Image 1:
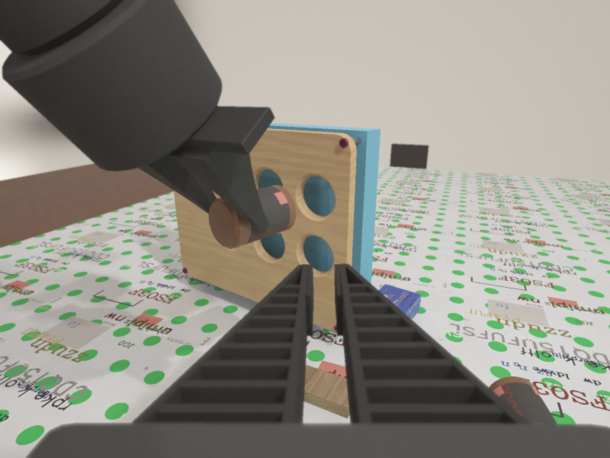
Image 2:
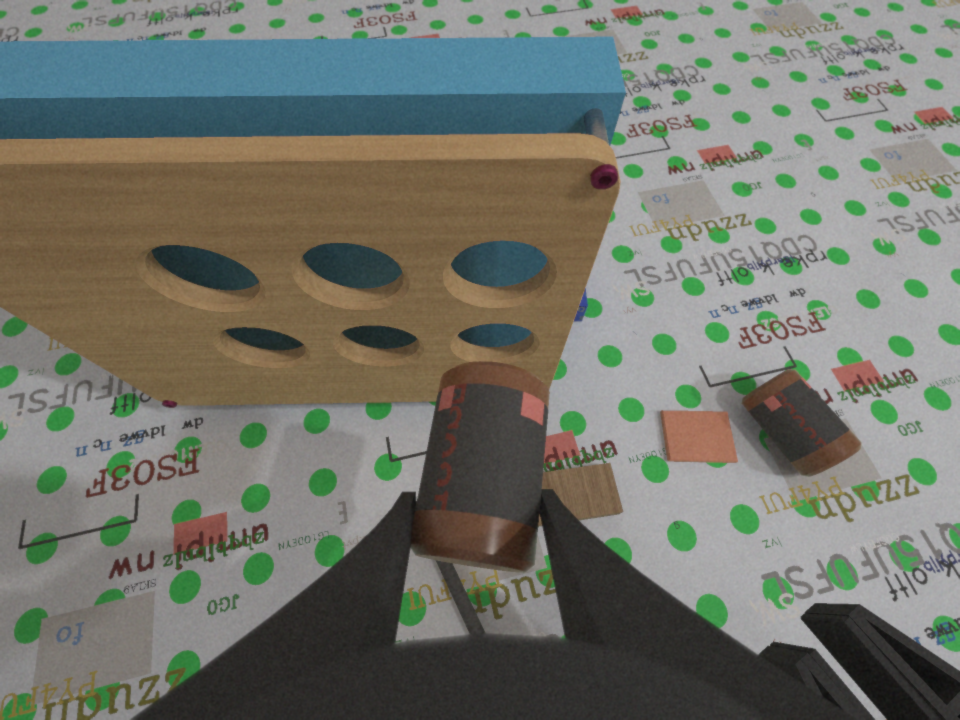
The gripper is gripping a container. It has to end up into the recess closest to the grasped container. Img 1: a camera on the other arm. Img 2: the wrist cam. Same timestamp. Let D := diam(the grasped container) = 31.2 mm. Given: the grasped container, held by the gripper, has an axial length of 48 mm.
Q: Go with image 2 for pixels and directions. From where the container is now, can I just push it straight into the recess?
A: Not yet. Tilt the container's rear end 9.3° right, pivoting on its leading end. Shift the container 2.5 mm right and 0.9 mm away from the camera. Then guide it straight in.
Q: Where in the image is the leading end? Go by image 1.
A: (282, 207)
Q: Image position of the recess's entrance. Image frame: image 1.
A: (314, 197)
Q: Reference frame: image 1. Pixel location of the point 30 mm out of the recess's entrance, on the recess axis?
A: (290, 207)
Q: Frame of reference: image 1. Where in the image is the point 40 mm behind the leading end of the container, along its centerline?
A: (233, 221)
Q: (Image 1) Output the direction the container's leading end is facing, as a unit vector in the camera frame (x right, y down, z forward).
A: [0.69, -0.24, 0.68]
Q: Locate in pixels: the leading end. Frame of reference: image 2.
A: (495, 382)
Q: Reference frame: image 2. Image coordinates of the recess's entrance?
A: (499, 277)
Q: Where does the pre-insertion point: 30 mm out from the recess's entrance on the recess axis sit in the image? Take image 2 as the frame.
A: (503, 362)
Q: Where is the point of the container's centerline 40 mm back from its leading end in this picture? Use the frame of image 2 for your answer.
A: (475, 528)
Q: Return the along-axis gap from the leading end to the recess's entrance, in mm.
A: 36.6 mm
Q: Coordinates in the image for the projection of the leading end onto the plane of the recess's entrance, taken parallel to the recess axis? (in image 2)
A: (491, 276)
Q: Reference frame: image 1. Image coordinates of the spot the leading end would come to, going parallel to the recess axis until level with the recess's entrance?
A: (312, 196)
